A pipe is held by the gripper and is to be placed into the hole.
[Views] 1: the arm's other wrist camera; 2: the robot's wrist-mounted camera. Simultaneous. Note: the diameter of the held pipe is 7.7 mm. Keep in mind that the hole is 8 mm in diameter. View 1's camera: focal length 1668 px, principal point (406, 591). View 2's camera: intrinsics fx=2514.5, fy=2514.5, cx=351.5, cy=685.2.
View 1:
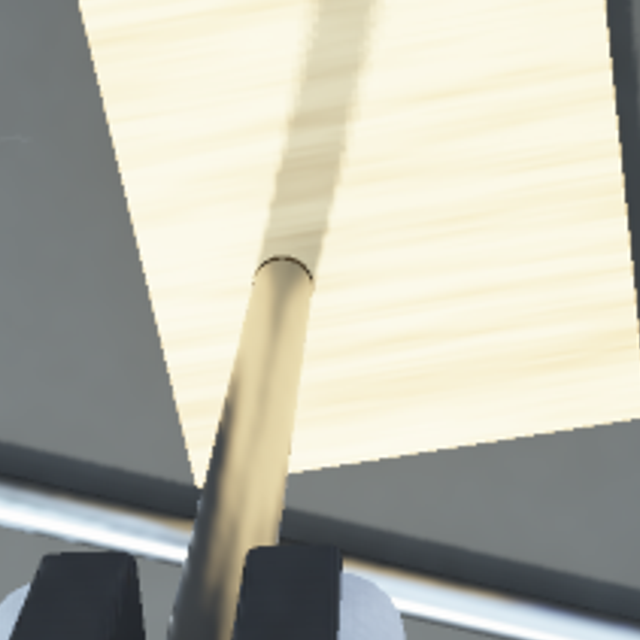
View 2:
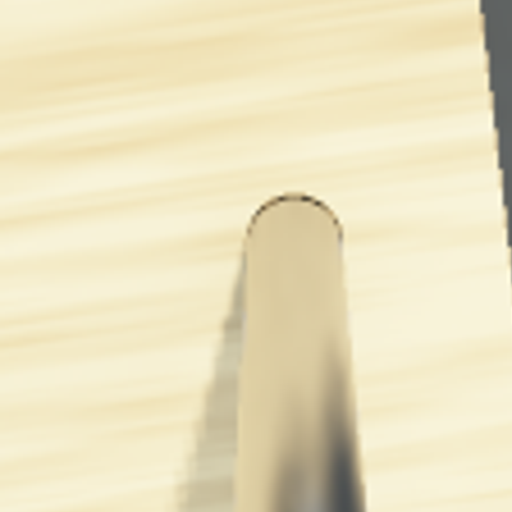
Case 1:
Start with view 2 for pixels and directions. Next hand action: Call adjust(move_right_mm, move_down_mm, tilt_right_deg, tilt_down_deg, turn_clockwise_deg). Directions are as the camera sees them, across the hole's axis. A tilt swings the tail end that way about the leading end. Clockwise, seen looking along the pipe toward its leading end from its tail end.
adjust(0.0, 0.0, 0, 0, 0)
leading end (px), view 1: (282, 289)
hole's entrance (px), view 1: (283, 285)
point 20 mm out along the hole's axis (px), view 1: (273, 335)
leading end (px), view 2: (294, 246)
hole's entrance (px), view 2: (294, 242)
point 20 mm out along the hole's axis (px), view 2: (295, 306)
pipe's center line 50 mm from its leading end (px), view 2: (298, 438)
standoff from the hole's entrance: 0.14 cm
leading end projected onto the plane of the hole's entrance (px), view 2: (294, 242)
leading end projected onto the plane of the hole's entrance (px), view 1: (283, 285)
